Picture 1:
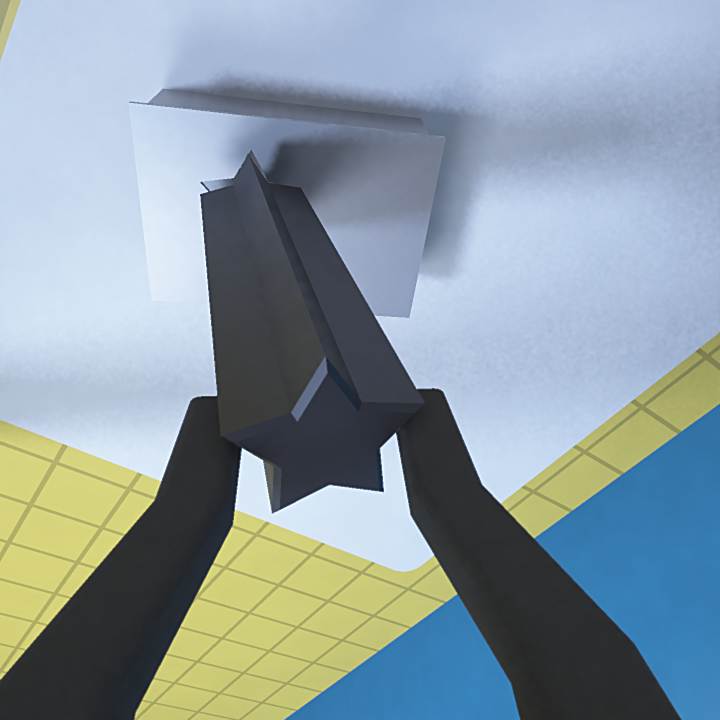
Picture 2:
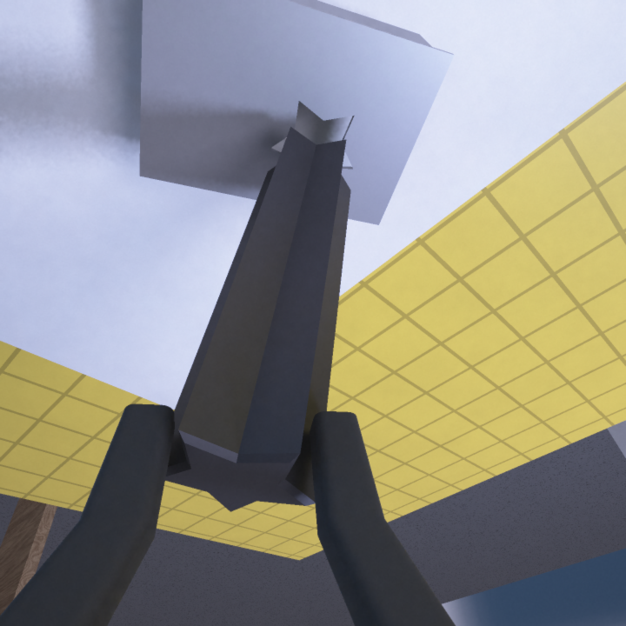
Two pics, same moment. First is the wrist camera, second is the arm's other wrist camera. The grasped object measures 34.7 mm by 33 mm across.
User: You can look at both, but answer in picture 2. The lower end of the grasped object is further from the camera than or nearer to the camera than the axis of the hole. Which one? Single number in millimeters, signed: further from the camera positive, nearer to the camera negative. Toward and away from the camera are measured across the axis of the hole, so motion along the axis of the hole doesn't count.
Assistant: 2.7

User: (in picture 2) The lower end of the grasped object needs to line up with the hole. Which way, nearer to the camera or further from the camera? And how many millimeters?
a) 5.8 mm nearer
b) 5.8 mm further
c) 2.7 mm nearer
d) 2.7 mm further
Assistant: c

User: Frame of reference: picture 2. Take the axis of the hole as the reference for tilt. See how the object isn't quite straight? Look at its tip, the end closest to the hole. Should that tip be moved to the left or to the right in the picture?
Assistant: Left

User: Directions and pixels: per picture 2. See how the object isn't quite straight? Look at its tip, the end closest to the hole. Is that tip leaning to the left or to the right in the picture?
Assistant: Right

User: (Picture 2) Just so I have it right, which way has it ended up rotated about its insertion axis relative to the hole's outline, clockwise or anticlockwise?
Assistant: Anticlockwise

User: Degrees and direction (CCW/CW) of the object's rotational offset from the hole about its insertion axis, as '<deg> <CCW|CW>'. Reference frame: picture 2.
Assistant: 6 CCW
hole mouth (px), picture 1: (251, 202)
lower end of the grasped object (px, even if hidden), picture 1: (252, 205)
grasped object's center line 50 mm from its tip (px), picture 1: (270, 262)
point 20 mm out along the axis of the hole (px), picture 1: (245, 223)
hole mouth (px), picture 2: (316, 145)
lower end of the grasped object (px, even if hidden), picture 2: (312, 167)
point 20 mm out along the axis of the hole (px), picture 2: (320, 168)
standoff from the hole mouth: 12.3 mm
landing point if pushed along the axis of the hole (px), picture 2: (309, 153)
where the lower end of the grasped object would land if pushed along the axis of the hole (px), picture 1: (255, 193)

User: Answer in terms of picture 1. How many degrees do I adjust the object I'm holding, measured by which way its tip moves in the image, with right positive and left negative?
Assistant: 10°

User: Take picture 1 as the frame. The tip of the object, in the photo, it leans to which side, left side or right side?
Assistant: left

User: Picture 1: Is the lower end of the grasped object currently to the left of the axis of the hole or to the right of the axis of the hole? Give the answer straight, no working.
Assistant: right

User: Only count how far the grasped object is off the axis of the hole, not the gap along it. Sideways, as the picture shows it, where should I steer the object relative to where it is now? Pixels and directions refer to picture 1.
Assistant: Further left
